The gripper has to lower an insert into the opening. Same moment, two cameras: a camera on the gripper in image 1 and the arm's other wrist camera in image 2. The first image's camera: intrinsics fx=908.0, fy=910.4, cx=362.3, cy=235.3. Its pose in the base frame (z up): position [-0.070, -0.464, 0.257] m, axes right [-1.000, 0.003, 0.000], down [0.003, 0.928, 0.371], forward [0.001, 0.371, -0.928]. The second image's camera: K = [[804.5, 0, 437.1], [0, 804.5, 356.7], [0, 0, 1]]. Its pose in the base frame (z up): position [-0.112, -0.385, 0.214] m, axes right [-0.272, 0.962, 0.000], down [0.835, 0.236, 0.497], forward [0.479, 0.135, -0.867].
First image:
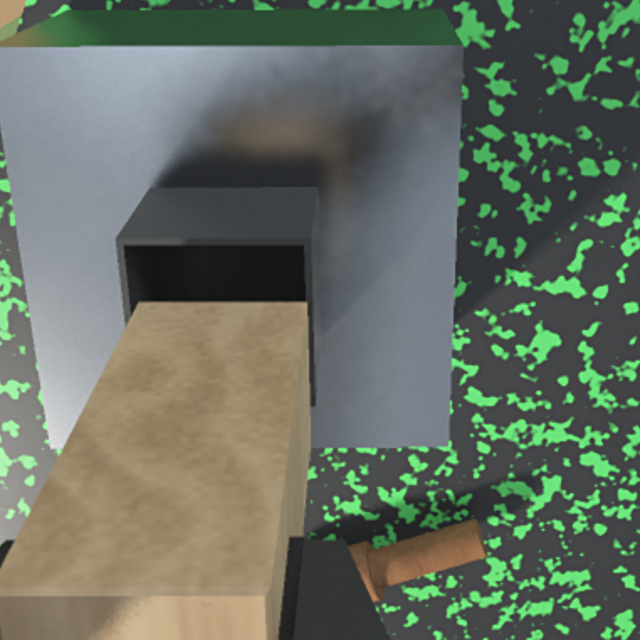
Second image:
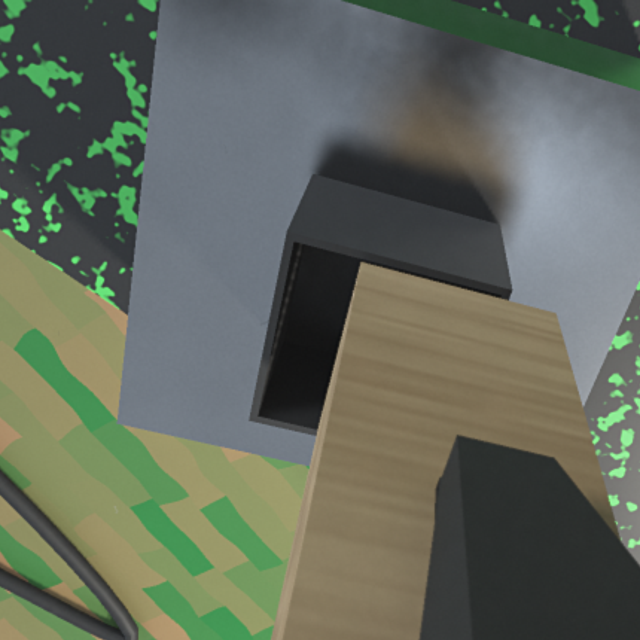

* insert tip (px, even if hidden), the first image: x=228, y=373
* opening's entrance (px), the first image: x=219, y=326
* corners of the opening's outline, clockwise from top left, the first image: x=123, y=245, x=304, y=244, x=308, y=401, x=140, y=401
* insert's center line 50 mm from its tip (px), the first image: x=185, y=534
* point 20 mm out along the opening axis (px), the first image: x=203, y=375
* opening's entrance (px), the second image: x=374, y=358
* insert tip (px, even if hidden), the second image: x=432, y=369
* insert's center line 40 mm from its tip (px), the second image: x=431, y=520
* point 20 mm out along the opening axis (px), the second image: x=365, y=421
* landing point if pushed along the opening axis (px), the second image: x=432, y=365
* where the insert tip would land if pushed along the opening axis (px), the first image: x=229, y=369

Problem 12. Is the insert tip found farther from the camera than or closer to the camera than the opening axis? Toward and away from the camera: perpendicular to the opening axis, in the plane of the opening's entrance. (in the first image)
farther

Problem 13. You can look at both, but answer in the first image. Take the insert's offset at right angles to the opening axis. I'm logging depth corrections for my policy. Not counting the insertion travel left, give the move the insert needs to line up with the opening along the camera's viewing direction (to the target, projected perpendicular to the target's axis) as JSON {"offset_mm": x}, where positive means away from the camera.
{"offset_mm": -10}

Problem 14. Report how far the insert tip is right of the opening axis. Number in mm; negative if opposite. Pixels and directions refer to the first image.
5

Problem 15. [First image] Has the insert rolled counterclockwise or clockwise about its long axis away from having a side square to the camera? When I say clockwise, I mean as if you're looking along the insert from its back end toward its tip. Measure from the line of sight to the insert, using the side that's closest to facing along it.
counterclockwise

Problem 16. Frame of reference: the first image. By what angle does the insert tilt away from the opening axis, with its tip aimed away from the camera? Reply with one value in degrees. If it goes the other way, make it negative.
0

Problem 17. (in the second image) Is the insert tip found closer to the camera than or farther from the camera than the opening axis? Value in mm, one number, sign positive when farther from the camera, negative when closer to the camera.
1
